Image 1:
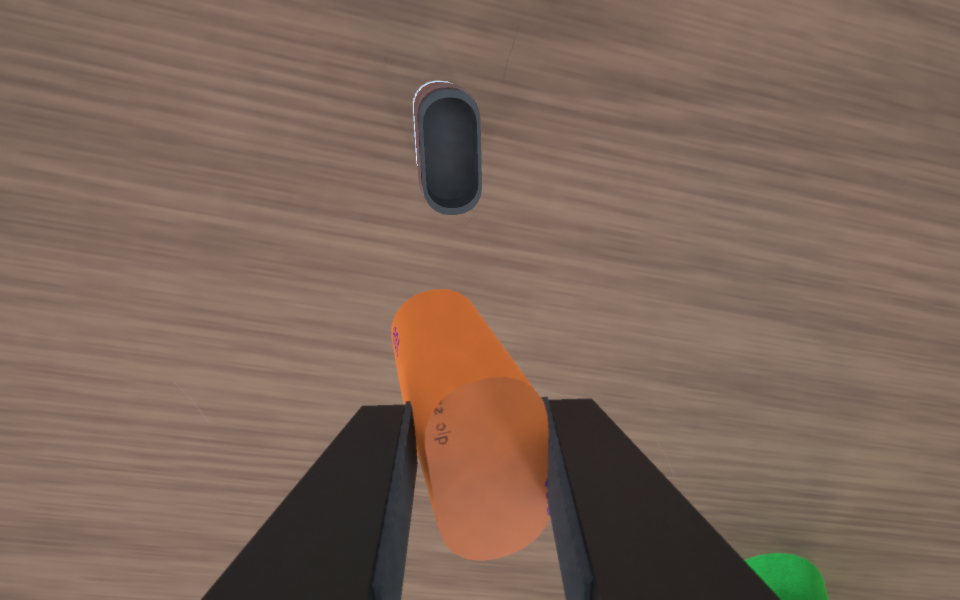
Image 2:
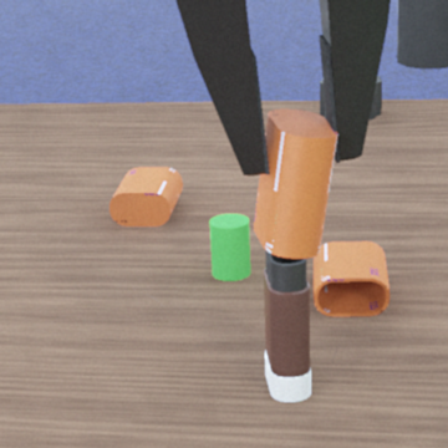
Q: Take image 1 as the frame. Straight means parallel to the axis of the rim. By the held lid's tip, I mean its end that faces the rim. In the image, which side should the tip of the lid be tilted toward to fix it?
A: Right
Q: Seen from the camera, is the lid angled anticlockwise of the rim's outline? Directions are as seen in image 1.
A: Yes
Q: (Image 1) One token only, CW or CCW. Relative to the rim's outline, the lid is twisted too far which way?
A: CCW
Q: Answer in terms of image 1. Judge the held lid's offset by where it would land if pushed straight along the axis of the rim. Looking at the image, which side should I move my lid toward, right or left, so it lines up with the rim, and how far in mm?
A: Right, 9.4 mm
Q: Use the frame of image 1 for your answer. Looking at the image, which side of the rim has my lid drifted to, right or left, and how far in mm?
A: Left, 9.4 mm
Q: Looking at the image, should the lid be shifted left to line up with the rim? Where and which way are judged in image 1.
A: No
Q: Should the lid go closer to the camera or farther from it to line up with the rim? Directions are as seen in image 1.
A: Closer
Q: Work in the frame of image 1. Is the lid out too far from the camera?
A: Yes
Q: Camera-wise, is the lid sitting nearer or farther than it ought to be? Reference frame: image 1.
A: farther
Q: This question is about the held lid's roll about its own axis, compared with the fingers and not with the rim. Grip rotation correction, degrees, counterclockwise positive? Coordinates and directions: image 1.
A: -5°
